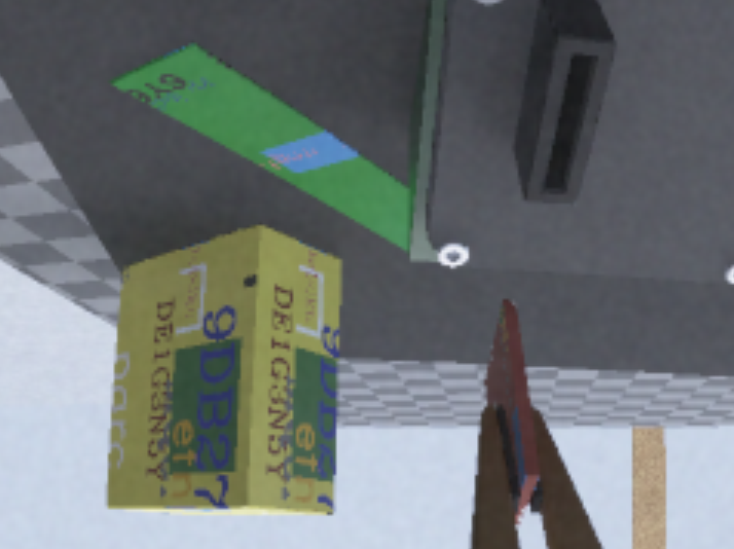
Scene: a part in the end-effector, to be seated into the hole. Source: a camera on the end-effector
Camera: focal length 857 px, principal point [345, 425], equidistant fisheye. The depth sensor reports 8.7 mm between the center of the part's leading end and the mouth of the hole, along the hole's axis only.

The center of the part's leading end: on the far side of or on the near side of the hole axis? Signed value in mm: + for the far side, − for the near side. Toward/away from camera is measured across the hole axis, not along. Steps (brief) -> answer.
Leading end at [498, 342], hole at [568, 127]
Gap along the axis ≈ 8.7 mm
Pushed straight in, it lands at [494, 305]
Its miss has a component of 162.8 px to the far side
Scale that way ≈ 4.49 px/mm
Offset = 162.8 / 4.49 = 36.3 mm
Answer: 36.3
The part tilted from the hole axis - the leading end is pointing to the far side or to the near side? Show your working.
If it were straight, the part would be seen about 50° from end-on
It's seen about 55° from end-on
Its tail end leans 55 - 50 = 5° to the far side, so its leading end points to the near side
Answer: near side
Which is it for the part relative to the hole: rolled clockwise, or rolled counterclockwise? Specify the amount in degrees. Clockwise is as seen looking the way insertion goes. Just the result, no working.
counterclockwise, 1°
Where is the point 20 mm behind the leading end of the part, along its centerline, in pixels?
[511, 443]
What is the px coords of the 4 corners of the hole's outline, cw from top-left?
[573, 55], [594, 57], [562, 191], [543, 190]
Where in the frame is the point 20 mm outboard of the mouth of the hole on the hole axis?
[592, 216]
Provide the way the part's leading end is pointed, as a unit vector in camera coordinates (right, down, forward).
[-0.01, -0.86, 0.50]
